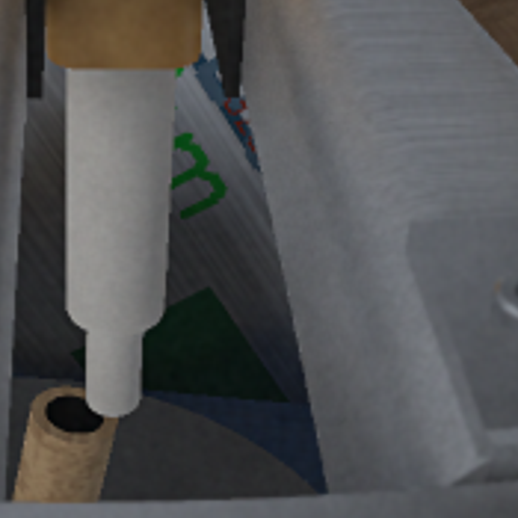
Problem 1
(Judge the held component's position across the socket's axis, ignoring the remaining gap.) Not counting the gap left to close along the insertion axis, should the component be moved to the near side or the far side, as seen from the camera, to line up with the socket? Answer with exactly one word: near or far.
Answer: far
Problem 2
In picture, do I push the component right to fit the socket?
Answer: No
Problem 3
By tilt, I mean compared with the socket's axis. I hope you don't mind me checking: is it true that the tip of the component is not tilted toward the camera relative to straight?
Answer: Yes
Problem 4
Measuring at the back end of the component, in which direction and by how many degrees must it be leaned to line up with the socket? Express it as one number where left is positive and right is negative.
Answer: -8°
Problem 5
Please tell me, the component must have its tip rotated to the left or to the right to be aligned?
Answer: To the left.
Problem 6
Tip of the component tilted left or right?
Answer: Right
